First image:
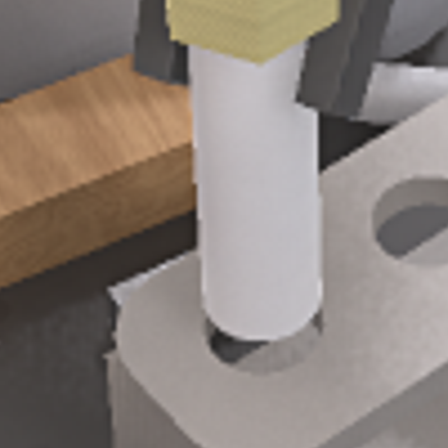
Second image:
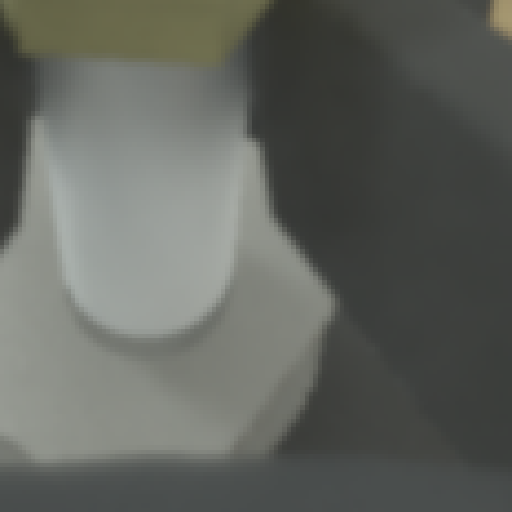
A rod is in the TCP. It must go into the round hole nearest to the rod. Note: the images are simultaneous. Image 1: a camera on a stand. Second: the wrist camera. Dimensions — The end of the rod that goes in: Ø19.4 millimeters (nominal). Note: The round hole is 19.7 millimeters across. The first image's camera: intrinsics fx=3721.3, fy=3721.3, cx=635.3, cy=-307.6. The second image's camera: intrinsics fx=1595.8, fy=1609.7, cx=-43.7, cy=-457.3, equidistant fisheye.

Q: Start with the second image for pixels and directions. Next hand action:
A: It's lined up and straight, so guide it straight in.
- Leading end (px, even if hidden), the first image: (262, 298)
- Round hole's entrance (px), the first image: (264, 325)
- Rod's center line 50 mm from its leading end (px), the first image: (253, 96)
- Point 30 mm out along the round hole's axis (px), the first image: (258, 209)
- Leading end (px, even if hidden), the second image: (148, 261)
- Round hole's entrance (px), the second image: (148, 282)
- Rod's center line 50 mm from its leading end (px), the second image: (142, 61)
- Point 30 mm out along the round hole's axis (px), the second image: (146, 183)
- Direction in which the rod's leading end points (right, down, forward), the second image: [0.11, 0.72, 0.68]
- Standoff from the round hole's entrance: 7.2 mm
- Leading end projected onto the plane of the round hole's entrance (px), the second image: (148, 282)
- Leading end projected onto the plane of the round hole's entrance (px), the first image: (263, 325)
